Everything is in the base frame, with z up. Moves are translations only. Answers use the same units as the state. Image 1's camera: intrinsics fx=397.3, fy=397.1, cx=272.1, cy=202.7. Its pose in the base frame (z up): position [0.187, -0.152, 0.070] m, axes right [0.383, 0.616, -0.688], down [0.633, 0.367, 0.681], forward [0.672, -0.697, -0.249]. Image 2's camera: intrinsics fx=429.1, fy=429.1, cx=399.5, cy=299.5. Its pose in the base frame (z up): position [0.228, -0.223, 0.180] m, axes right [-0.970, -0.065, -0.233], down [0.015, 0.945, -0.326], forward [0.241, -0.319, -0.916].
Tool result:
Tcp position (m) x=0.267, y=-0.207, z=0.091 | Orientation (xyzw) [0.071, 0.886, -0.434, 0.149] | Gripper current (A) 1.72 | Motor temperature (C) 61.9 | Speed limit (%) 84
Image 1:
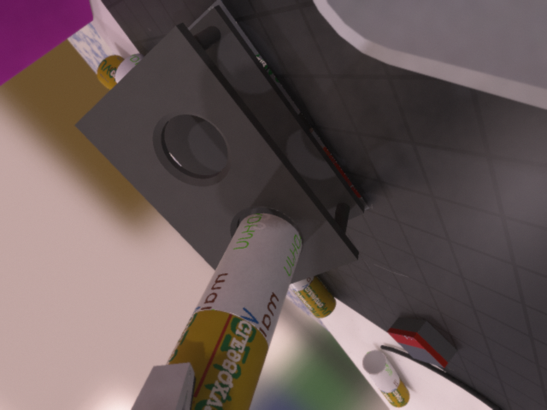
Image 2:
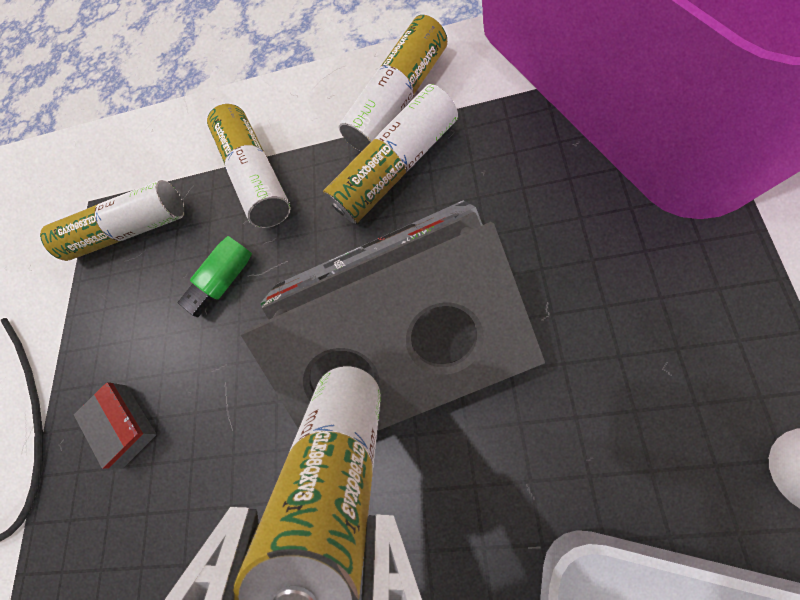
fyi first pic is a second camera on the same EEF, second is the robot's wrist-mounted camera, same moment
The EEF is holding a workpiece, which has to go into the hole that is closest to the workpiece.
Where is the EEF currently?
x=0.267, y=-0.207, z=0.091
